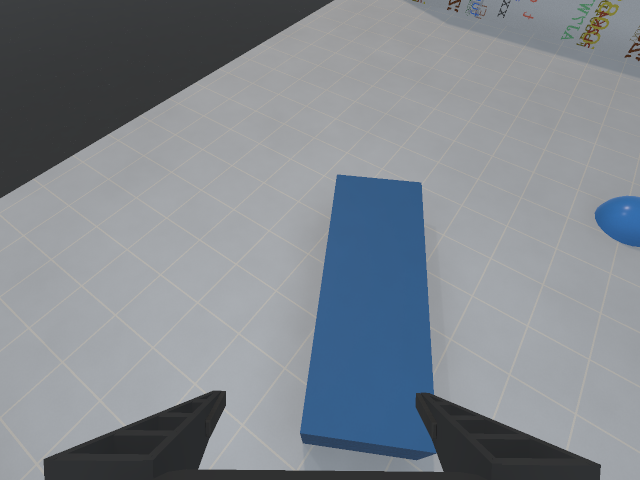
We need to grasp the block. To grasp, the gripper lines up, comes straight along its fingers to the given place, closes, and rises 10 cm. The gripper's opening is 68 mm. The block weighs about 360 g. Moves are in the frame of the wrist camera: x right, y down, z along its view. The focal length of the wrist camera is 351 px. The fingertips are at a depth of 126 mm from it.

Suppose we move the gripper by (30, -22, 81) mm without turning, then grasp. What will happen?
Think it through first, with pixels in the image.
Open fingertips: (314, 298) and (429, 299)
Their height above the table: 29 mm
Way in: clear.
The fingers overlap it by 16 mm from their tips.
Width at the pads: 62 mm
Once gripped, the pads press on it about 5° from head-on.
Weight: about 360 g
Center of mass: (370, 294)
The pads can hold that.
Answer: It's held firmly, and lifts cleanly.
